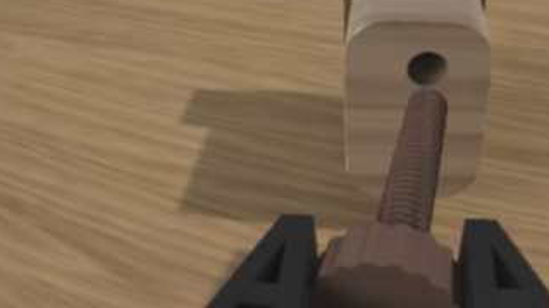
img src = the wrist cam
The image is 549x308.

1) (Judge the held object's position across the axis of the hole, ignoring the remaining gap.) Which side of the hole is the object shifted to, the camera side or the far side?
The far side, 0.8 mm.
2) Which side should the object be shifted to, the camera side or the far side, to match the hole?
The camera side, 0.8 mm.
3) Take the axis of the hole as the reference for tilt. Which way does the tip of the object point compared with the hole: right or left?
Right
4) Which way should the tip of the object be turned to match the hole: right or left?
Left
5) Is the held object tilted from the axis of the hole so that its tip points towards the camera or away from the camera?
away
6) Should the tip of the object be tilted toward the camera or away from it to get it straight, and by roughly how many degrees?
Toward the camera, 8.3°
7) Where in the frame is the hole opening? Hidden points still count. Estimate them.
(427, 70)
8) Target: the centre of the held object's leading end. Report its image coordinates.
(428, 104)
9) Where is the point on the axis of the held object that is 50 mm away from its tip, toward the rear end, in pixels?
(389, 289)
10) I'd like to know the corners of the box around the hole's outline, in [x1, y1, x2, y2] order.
[406, 51, 449, 87]
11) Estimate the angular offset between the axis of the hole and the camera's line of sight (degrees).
32.5 degrees
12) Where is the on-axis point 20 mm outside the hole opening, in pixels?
(431, 129)
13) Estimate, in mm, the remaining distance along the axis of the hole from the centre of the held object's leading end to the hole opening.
11.0 mm
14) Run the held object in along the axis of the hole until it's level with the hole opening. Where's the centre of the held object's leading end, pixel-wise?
(426, 73)
